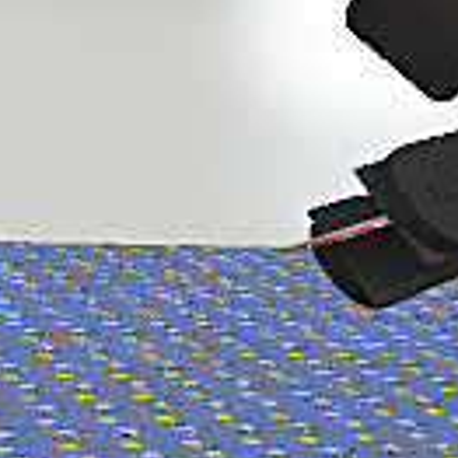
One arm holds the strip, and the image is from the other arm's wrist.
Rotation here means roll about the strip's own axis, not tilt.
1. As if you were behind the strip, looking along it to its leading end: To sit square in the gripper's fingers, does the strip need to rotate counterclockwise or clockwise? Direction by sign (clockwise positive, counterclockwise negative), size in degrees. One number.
26
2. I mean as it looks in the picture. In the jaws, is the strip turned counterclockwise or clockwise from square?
clockwise
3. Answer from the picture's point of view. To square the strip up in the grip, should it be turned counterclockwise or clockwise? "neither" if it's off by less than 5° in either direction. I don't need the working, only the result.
counterclockwise
